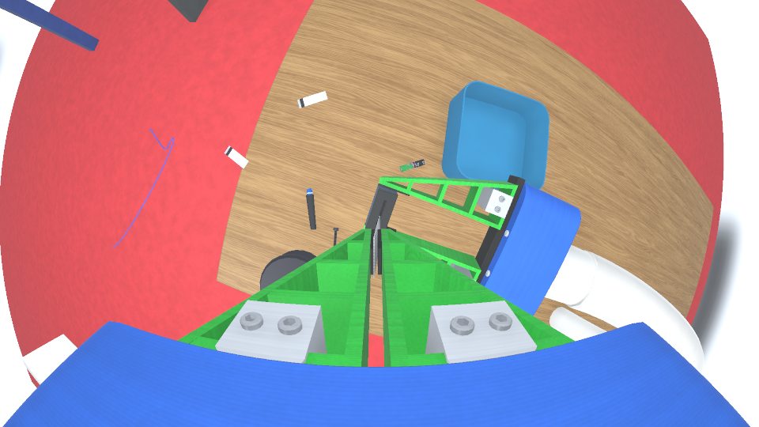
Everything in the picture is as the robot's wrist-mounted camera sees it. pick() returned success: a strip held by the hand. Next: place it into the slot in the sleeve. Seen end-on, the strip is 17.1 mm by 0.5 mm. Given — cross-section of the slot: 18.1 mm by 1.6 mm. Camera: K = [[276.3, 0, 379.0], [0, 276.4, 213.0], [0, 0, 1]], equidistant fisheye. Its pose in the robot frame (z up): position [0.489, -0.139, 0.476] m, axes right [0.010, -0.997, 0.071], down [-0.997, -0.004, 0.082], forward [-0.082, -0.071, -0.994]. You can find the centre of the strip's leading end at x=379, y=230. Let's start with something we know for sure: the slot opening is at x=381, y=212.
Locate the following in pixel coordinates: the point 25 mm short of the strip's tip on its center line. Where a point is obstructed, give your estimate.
x=377, y=240

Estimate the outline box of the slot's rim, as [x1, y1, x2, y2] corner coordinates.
[376, 200, 386, 224]

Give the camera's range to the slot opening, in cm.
19.5 cm

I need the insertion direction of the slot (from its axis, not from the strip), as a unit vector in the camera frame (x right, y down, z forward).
[-0.01, -0.26, 0.96]

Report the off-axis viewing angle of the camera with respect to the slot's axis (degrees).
15

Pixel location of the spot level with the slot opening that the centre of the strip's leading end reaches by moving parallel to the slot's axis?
x=378, y=213

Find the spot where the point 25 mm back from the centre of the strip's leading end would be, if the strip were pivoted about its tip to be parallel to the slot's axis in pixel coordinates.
x=379, y=246

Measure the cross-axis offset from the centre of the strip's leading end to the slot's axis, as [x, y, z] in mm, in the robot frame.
[0.5, -1.7, 0.2]

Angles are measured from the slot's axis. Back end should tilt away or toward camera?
away

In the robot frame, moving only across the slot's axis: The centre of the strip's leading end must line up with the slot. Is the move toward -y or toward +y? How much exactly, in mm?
2 mm -y

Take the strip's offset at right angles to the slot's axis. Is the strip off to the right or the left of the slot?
It's off to the left.

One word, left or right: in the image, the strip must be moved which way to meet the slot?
right

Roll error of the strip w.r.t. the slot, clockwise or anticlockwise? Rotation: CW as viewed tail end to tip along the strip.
anticlockwise

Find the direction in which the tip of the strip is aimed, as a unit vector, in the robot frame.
[0.06, -0.11, -0.99]

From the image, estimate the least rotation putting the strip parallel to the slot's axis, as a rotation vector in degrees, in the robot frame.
[3, -7, 1]

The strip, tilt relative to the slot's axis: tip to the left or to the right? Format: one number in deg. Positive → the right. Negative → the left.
3

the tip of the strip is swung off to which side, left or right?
right
